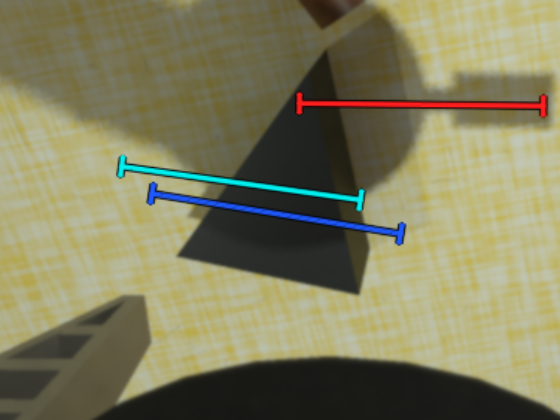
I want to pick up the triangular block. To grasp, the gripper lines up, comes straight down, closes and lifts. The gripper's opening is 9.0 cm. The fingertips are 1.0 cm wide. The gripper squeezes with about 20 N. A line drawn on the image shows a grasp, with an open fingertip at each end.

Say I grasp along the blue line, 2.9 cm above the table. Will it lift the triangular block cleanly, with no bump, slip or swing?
Yes
